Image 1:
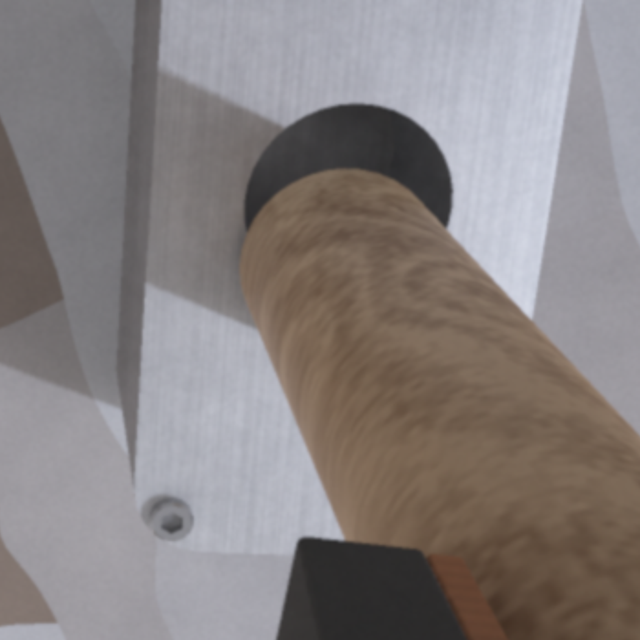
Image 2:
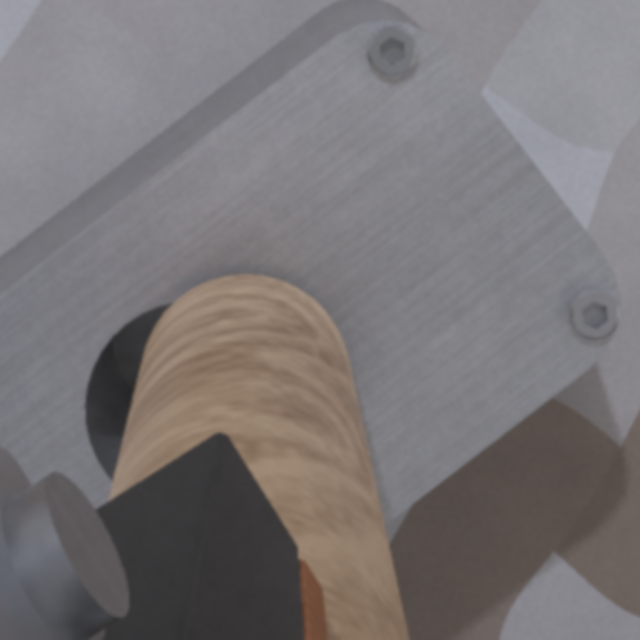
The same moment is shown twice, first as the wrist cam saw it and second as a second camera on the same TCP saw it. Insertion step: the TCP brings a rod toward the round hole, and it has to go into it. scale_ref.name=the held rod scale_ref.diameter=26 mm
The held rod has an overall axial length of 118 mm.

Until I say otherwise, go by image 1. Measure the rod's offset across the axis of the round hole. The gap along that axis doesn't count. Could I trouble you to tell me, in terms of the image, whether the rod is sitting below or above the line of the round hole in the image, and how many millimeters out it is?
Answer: Below, 8 mm
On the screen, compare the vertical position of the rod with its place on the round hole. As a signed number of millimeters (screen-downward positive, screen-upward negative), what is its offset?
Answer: +8 mm
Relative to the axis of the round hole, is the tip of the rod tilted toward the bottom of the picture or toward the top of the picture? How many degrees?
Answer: up, 1°
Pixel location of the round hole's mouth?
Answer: (347, 205)
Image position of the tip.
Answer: (338, 264)
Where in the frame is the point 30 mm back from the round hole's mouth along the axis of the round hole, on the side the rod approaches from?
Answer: (404, 276)
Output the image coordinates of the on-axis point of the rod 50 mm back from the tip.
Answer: (441, 423)
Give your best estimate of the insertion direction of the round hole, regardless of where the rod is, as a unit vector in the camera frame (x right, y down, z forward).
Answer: [0.06, -0.34, 0.94]
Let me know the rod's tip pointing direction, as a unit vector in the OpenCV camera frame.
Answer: [0.06, -0.35, 0.93]
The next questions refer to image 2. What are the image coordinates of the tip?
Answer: (245, 379)
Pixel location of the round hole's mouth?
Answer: (193, 409)
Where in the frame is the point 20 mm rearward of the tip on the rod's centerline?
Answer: (244, 438)
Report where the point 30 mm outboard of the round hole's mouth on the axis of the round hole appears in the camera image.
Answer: (178, 510)
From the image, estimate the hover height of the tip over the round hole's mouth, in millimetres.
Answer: 1 mm
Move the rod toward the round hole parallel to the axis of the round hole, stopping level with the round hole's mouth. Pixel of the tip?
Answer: (245, 376)
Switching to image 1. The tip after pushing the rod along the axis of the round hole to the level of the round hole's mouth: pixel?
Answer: (336, 261)
